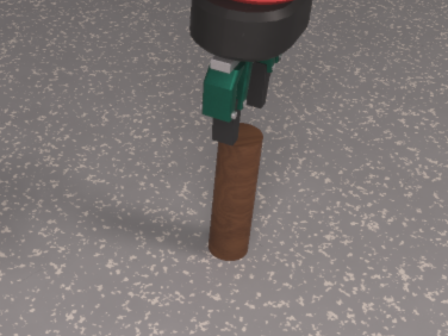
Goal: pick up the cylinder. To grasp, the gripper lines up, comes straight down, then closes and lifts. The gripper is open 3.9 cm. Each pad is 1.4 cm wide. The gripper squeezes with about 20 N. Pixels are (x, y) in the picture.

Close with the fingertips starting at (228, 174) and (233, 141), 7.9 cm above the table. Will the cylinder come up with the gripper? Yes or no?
Yes
